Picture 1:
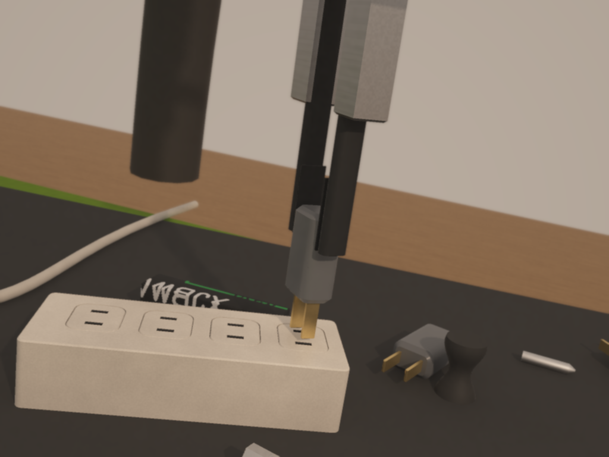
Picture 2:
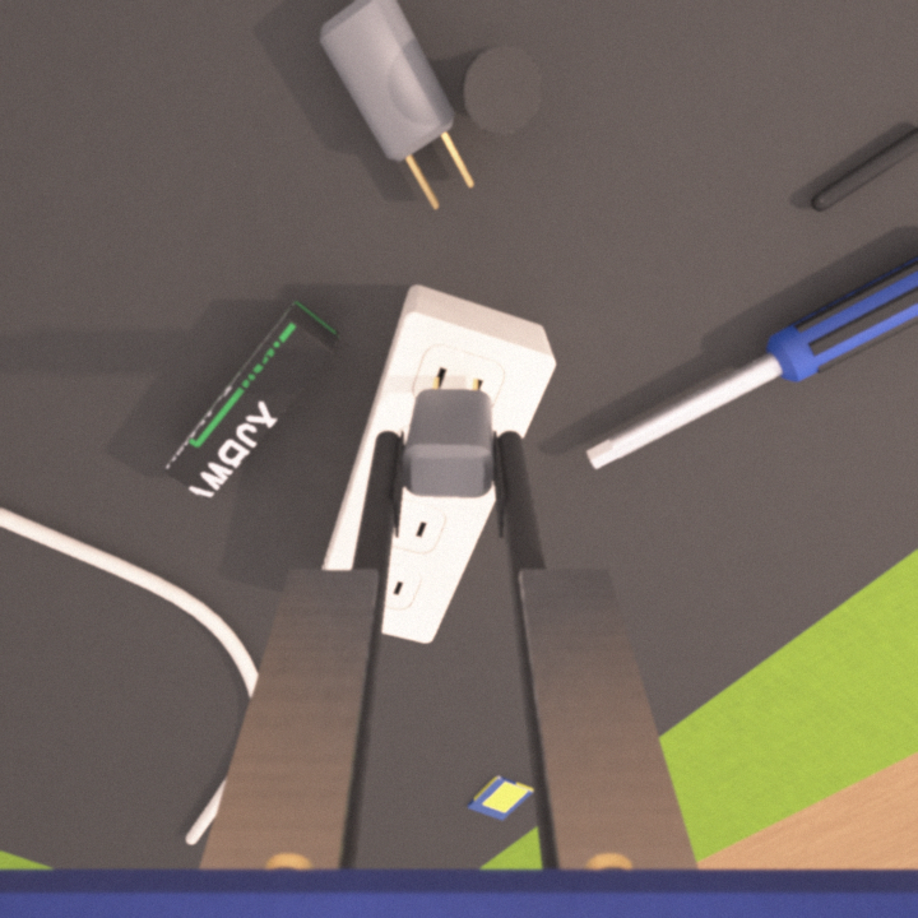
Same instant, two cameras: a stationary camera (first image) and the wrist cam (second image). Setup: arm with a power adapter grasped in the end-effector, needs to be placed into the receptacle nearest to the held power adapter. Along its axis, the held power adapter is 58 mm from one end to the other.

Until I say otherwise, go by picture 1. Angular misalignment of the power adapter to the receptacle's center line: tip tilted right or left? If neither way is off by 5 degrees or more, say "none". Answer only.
none
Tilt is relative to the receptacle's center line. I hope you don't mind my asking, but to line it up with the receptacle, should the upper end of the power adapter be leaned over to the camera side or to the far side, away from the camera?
Camera side
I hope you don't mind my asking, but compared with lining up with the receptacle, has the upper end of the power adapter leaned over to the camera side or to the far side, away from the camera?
Far side
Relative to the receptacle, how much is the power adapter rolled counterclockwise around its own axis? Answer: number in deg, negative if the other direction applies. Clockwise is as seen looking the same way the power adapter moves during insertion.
19
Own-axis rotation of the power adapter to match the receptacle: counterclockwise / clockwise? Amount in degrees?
19 degrees clockwise
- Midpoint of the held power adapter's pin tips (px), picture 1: [301, 332]
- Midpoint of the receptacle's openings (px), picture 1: [302, 337]
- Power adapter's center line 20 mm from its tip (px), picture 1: [307, 291]
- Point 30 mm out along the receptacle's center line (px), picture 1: [312, 276]
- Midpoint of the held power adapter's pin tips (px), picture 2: [455, 386]
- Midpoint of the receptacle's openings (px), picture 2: [458, 383]
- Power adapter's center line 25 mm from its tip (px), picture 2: [452, 420]
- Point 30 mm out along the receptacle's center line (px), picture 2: [459, 425]
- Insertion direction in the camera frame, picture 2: [0.00, -0.52, 0.86]
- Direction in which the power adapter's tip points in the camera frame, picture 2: [0.05, -0.50, 0.86]
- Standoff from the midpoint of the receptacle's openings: 2 mm
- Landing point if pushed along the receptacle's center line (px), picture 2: [455, 384]
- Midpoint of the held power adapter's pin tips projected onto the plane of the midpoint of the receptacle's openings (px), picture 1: [301, 336]
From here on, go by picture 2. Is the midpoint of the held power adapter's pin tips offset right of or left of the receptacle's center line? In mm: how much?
1 mm left
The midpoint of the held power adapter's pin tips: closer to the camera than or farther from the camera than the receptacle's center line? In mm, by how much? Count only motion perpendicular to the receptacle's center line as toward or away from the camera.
0 mm
